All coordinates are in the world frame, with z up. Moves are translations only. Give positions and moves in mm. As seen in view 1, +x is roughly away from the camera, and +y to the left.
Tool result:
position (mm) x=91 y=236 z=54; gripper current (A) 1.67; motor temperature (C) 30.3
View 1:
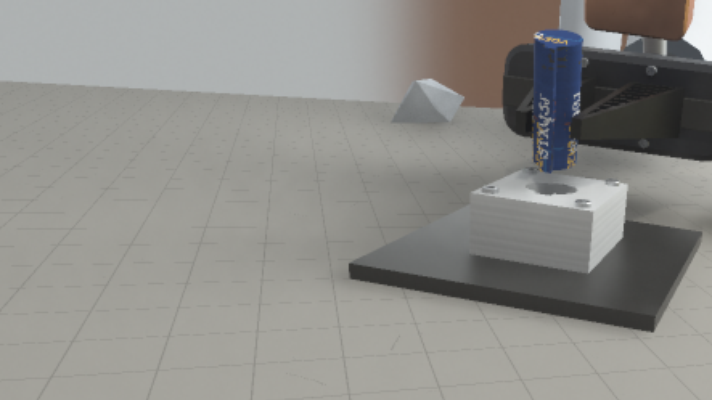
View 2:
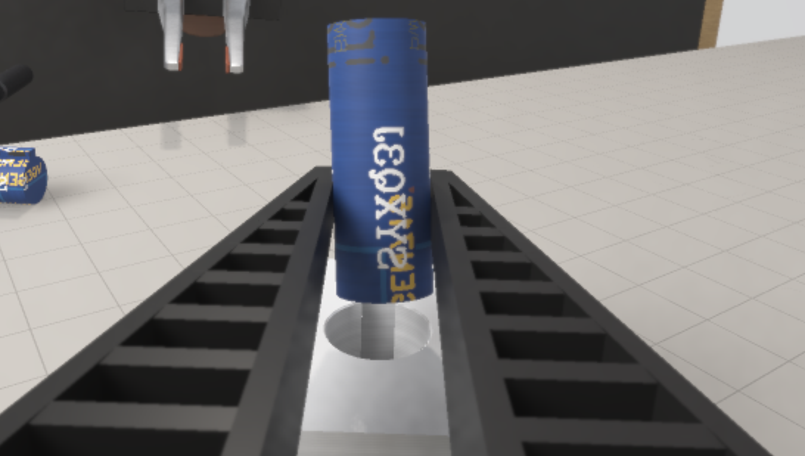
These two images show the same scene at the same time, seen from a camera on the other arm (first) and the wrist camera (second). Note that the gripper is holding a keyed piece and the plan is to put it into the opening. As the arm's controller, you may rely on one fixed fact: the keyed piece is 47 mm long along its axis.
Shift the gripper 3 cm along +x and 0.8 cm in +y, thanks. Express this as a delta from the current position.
x=30 y=8 z=0
